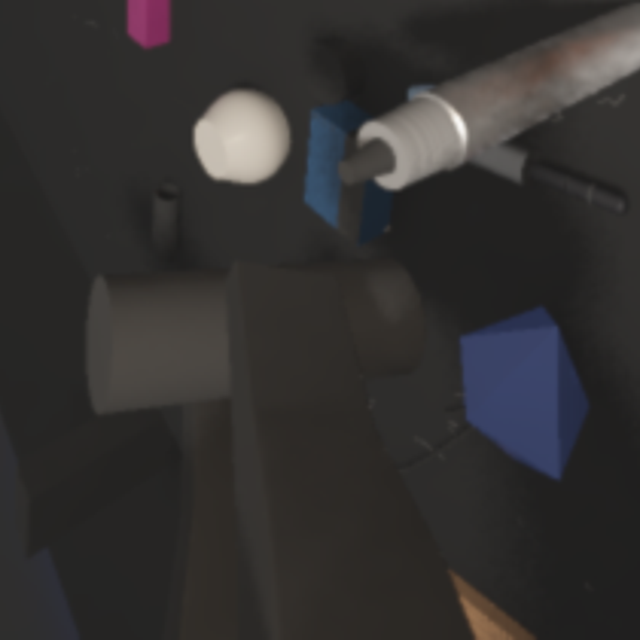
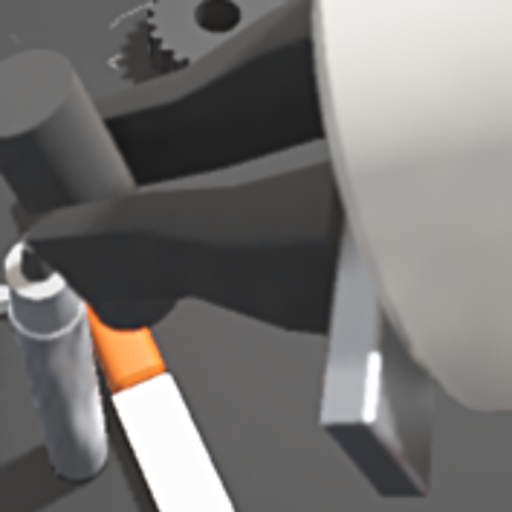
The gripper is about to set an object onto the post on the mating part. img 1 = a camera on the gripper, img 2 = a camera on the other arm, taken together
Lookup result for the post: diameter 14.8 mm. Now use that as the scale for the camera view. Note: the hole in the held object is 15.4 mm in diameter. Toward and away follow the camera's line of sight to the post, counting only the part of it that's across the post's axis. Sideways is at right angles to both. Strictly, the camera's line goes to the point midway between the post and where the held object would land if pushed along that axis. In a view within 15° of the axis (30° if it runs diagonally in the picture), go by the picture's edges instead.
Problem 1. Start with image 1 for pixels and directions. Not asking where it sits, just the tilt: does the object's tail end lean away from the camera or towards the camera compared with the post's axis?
Away

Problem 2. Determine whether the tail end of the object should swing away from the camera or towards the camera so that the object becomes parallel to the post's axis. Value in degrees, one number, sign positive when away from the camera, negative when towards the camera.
-2

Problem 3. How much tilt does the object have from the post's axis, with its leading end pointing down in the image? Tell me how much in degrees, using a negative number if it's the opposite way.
20

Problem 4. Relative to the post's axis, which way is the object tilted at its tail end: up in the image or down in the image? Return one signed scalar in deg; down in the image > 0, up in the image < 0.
-20

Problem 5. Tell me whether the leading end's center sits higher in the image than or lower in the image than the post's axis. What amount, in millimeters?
24 mm lower

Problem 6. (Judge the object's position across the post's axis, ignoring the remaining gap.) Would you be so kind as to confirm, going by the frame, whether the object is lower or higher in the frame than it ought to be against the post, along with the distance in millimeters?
Lower, 24 mm
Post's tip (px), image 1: (345, 172)
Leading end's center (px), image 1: (395, 314)
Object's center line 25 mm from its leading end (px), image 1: (264, 326)
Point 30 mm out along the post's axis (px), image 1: (218, 234)
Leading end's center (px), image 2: (137, 291)
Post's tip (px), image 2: (33, 241)
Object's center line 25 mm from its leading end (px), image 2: (85, 205)
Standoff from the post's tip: 5 mm
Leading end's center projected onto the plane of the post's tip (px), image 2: (137, 303)
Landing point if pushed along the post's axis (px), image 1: (414, 301)

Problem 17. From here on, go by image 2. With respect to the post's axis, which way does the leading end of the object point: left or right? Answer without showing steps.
Right

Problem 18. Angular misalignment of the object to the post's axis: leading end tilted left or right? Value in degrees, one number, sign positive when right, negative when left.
16
